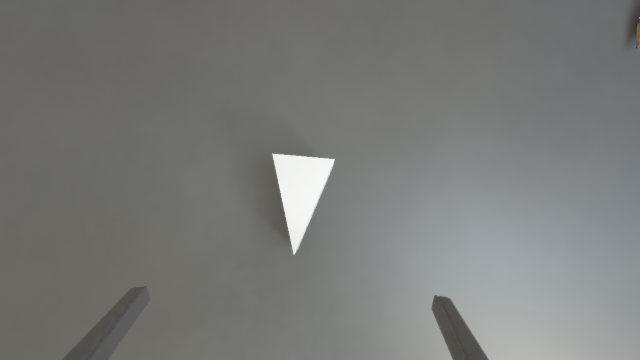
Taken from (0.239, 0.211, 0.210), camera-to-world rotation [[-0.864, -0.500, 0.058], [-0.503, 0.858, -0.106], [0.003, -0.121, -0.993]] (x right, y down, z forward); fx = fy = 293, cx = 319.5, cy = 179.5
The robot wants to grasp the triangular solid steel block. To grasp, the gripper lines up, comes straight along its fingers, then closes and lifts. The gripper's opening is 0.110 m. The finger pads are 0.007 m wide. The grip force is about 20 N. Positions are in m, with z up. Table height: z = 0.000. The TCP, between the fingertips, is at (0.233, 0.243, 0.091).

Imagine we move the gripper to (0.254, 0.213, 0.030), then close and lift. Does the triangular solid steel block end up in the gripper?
Yes

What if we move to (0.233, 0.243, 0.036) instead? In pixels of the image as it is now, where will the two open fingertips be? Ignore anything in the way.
(204, 267) and (395, 273)
